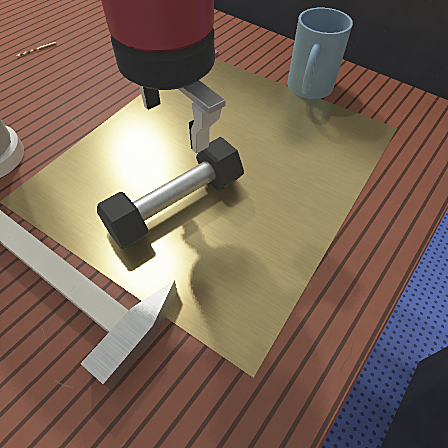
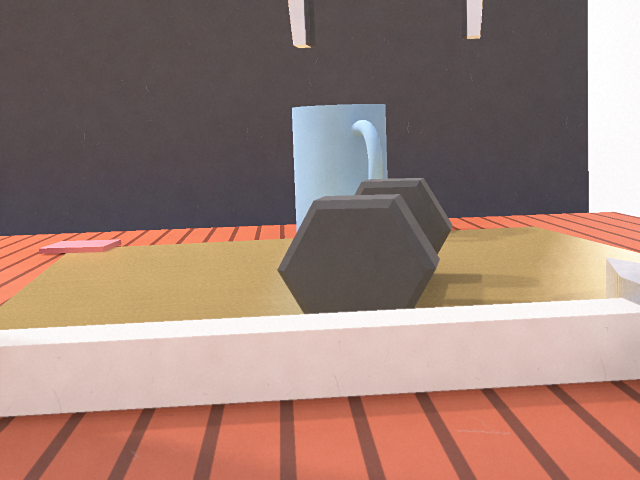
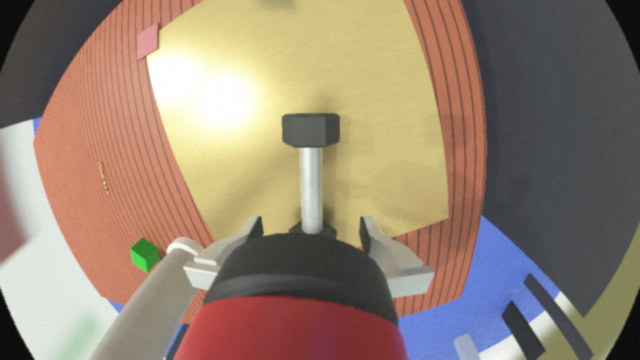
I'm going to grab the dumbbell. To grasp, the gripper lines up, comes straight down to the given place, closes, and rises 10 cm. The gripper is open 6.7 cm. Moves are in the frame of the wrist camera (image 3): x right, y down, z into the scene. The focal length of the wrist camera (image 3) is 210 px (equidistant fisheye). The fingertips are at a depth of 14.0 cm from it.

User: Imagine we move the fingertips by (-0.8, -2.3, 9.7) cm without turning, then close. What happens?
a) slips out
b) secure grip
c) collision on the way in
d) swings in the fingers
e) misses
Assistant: b
